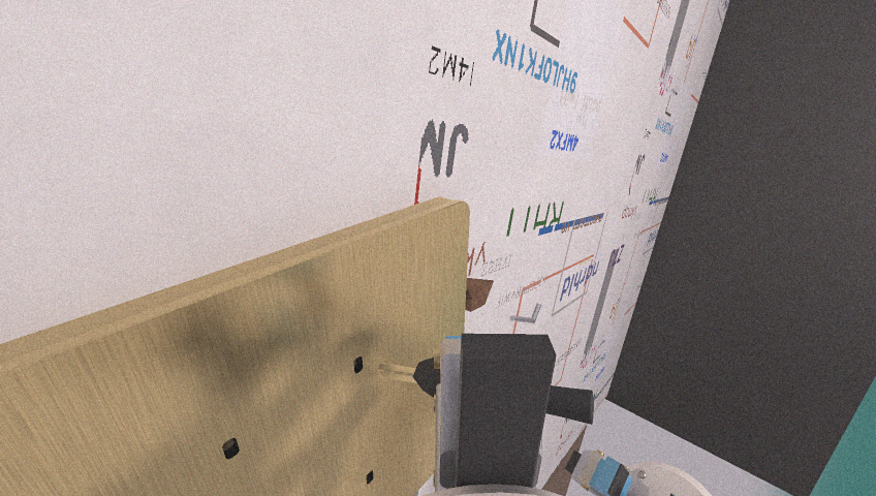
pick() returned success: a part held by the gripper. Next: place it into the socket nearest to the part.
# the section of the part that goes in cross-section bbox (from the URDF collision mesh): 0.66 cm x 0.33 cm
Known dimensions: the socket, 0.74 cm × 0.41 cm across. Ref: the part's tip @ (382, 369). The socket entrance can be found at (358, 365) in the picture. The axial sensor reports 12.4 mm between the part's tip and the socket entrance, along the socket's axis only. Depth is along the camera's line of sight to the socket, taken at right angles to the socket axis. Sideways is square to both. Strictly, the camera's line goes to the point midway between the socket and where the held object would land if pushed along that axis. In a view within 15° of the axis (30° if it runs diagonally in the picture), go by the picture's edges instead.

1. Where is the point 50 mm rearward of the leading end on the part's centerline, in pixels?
(511, 392)
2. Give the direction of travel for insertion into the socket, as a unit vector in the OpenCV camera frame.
[-0.75, -0.28, 0.59]
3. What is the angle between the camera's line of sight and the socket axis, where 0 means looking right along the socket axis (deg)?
51.7 degrees
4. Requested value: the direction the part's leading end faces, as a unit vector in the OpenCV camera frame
[-0.88, 0.01, 0.47]
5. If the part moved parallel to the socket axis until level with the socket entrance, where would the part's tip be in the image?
(361, 355)
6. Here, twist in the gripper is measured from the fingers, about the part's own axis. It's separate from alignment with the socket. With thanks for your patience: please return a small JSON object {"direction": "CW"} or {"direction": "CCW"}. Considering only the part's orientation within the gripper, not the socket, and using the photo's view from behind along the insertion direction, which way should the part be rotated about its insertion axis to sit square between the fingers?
{"direction": "CW"}
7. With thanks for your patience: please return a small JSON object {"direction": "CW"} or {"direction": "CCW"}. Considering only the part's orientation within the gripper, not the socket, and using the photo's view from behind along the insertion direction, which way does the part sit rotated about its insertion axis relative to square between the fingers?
{"direction": "CCW"}
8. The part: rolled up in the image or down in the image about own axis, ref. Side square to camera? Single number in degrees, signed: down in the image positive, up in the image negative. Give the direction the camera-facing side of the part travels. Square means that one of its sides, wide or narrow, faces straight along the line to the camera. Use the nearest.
-24.1
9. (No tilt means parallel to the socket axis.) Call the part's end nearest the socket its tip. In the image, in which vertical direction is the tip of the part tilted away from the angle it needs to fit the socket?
Down
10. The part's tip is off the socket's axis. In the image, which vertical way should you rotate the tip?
Up
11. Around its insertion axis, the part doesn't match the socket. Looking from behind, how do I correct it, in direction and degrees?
Clockwise by 24.0°
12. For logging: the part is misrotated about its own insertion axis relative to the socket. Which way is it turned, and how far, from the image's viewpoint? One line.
counterclockwise 24.0 degrees
